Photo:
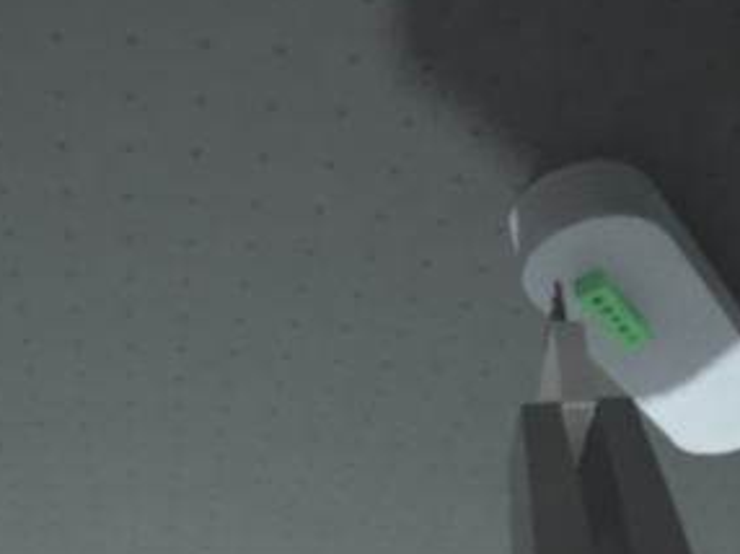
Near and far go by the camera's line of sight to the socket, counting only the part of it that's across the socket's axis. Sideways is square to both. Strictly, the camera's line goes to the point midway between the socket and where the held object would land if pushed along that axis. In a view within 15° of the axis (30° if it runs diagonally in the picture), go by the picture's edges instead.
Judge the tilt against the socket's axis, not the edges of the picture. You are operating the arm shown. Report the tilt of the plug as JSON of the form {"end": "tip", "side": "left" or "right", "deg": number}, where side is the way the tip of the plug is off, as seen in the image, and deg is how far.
{"end": "tip", "side": "right", "deg": 2}
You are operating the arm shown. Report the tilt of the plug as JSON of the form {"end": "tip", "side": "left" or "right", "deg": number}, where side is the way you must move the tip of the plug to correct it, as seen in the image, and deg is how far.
{"end": "tip", "side": "left", "deg": 2}
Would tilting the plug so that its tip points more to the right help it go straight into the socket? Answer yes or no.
no
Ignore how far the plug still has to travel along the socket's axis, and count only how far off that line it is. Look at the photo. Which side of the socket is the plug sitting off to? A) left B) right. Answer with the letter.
A
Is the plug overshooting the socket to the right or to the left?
left
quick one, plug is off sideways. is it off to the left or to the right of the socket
to the left
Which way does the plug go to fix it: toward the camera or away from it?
Away from the camera, 8.0 mm.
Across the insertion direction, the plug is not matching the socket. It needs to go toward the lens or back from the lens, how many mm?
Back from the lens, 8.0 mm.
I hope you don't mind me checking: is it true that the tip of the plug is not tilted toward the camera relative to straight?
Yes
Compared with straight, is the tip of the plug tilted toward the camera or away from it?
The tip is tilted 7° away from the camera.
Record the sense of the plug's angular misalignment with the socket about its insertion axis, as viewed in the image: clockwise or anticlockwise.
clockwise
